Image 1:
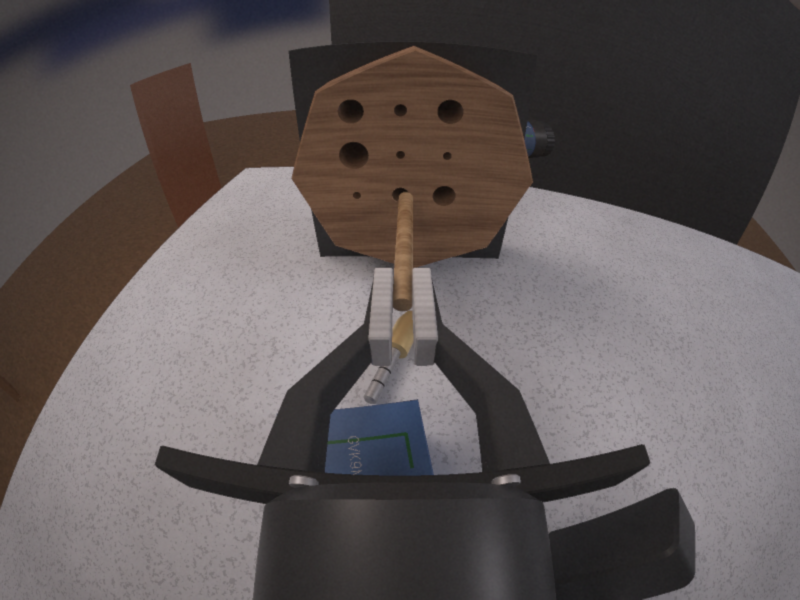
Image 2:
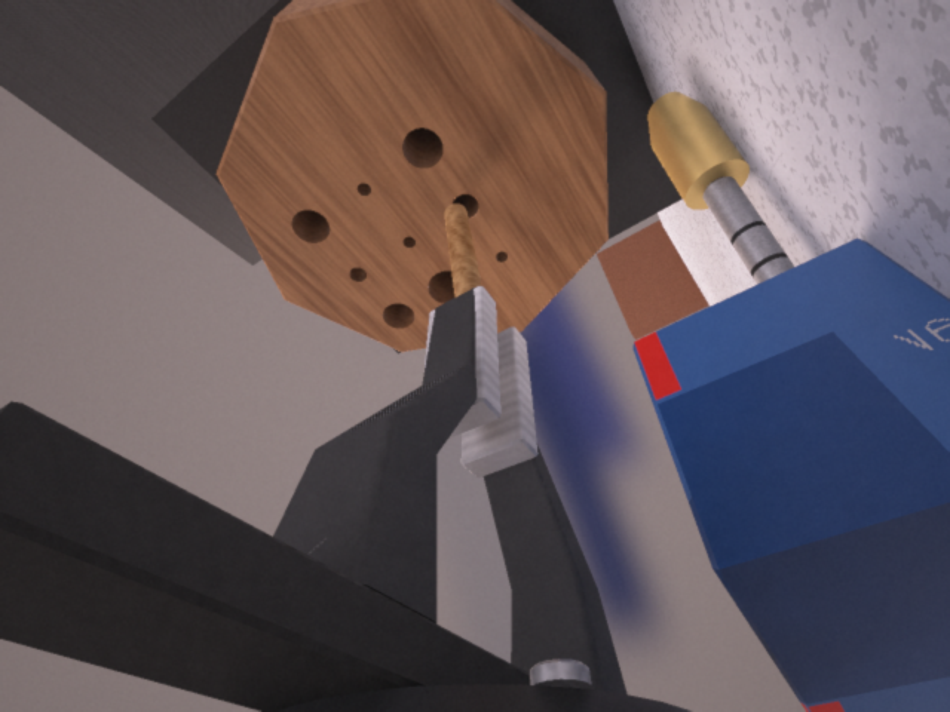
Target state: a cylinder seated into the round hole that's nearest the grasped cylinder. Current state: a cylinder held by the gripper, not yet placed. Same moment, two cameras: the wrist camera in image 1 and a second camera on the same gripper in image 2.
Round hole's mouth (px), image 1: (400, 195)
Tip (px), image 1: (405, 198)
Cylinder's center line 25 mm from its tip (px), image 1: (404, 230)
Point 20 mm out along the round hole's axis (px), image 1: (399, 216)
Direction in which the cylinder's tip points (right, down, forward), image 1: [0.03, -0.76, 0.65]
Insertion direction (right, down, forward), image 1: [0.01, -0.72, 0.69]
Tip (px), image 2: (455, 214)
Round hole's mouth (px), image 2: (465, 207)
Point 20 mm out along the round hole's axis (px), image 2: (468, 241)
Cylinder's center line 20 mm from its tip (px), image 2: (461, 249)
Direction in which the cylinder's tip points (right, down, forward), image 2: [-0.10, -0.66, 0.74]
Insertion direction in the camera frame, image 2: [-0.05, -0.68, 0.73]
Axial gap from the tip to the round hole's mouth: 0.0066 m
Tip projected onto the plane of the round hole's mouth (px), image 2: (455, 203)
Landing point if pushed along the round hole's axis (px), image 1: (405, 191)
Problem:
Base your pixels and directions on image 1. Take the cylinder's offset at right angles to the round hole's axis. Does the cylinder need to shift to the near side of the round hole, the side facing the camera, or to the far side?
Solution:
far
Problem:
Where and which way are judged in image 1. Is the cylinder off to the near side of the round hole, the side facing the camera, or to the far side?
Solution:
near
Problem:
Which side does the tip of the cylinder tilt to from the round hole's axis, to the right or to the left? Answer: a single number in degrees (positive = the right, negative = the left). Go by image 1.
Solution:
1.0
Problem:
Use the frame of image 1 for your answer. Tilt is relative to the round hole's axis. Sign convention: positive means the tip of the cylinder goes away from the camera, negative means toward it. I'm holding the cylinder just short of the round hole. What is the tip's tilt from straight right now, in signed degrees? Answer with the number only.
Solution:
-3.2
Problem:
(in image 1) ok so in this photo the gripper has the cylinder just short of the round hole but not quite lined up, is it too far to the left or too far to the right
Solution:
too far to the right
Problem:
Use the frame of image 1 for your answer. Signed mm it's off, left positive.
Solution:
-2.6 mm
